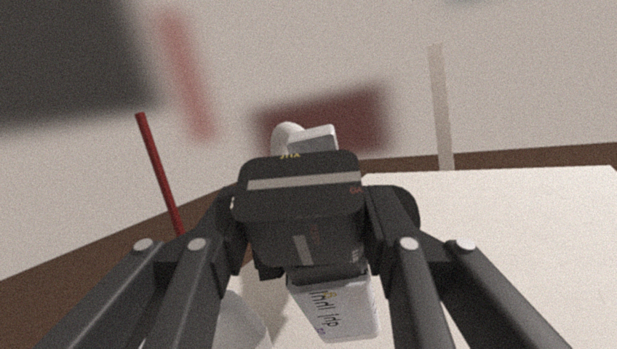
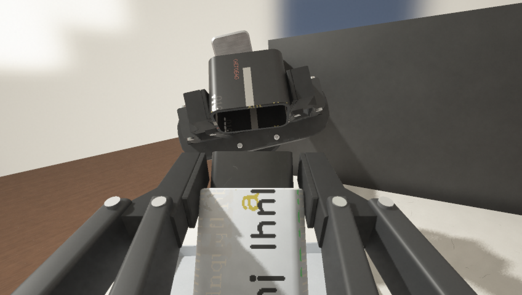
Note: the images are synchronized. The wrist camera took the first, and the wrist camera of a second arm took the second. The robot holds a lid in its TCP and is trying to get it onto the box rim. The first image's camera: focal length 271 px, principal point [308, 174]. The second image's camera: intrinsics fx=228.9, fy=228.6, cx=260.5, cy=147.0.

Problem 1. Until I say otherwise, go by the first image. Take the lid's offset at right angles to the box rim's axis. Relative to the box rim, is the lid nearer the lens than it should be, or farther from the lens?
Nearer
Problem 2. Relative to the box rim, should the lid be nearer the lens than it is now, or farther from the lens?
Farther
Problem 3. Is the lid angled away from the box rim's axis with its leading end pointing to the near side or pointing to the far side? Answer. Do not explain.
Far side
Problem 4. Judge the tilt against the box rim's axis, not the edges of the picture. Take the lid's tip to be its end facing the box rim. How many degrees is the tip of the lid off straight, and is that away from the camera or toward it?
7.0°, away from the camera
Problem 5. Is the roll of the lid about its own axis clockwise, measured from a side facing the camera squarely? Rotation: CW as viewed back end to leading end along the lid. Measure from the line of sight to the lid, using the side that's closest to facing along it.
Yes
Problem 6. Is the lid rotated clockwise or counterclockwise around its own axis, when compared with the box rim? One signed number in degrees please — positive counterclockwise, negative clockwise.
-3.6
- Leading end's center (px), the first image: [310, 233]
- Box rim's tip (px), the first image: [318, 246]
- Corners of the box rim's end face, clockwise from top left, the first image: [284, 234], [351, 222], [358, 260], [282, 272]
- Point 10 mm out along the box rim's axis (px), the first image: [313, 235]
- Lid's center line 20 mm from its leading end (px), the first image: [302, 206]
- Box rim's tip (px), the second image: [253, 156]
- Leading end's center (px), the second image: [251, 119]
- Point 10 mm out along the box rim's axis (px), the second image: [253, 136]
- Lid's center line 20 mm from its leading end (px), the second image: [248, 88]
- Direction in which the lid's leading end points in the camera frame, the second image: [0.10, 0.93, -0.36]
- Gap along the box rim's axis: 21.9 mm
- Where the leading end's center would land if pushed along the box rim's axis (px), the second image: [251, 160]
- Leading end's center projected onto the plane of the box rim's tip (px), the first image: [321, 259]
